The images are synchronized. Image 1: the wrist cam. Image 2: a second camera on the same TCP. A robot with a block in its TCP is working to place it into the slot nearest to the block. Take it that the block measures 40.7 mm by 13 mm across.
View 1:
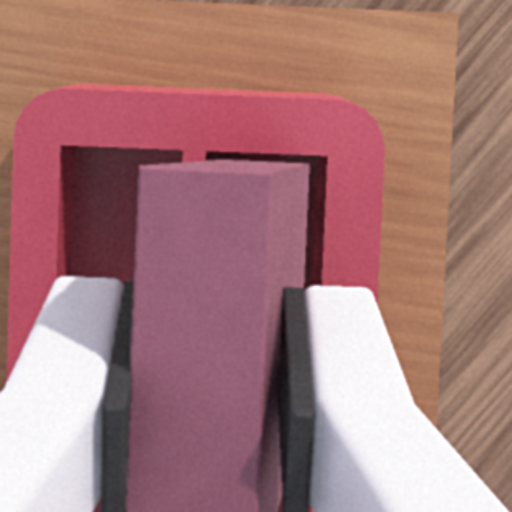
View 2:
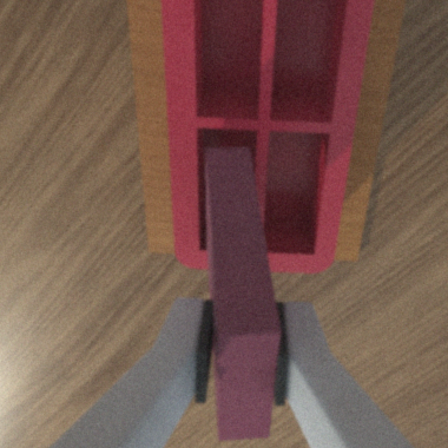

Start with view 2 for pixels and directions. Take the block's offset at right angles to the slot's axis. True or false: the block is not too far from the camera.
False

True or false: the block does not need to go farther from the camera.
True

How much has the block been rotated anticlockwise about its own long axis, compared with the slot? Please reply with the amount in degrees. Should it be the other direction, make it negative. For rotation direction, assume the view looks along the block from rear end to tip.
0

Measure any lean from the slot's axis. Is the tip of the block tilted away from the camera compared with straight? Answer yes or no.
no

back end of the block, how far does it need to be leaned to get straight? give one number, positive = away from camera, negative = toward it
-3°
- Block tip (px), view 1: [259, 299]
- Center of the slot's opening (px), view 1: [260, 306]
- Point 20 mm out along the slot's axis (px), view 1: [264, 333]
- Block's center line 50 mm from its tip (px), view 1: [221, 348]
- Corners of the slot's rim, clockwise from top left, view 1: [205, 150], [327, 155], [313, 458], [193, 453]
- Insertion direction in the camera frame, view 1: [-0.02, -0.08, 1.00]
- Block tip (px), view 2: [226, 202]
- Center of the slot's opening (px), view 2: [226, 194]
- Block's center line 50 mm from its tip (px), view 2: [239, 320]
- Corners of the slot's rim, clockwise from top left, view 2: [196, 127], [257, 130], [252, 252], [199, 250]
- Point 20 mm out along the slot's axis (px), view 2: [222, 231]
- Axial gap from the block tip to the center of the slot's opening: 2.2 mm
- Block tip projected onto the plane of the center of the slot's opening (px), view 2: [227, 198]
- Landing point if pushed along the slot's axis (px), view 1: [259, 296]
